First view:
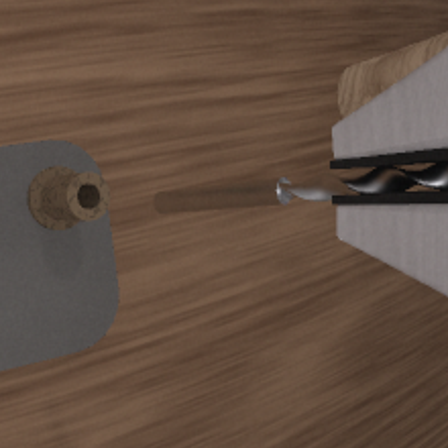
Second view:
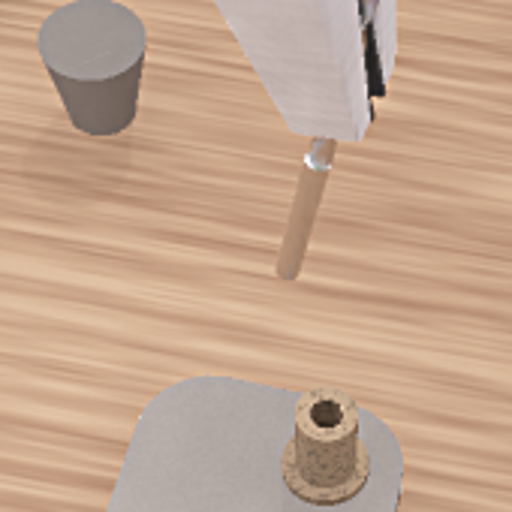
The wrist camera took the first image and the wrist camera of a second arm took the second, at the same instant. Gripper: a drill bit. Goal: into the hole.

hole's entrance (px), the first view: (89, 196)
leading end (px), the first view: (160, 202)
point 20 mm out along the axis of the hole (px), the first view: (145, 193)
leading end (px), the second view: (287, 271)
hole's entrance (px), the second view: (326, 413)
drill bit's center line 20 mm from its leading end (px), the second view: (315, 170)
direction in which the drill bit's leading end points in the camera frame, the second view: [-0.19, 0.42, 0.89]
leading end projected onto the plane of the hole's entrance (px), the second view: (289, 411)
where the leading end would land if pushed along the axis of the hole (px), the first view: (64, 205)
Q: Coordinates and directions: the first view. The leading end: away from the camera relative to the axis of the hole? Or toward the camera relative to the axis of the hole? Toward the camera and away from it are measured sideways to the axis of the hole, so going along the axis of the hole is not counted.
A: toward
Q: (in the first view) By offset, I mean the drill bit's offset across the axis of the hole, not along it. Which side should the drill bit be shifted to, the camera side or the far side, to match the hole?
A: The far side, 5.1 mm.
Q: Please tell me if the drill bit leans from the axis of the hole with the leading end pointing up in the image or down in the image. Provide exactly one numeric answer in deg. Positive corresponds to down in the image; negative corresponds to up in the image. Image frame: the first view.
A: +2
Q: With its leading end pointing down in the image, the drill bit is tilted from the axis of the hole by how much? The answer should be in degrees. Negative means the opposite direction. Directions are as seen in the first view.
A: +2
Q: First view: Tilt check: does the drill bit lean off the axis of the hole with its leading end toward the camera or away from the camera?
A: toward
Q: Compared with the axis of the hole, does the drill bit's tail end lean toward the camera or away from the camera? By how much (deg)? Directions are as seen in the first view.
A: 10° away
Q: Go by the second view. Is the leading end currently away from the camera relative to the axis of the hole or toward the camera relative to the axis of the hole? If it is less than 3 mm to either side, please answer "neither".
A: neither
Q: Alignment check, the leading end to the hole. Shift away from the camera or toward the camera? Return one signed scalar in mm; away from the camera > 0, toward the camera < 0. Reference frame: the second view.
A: -0.4
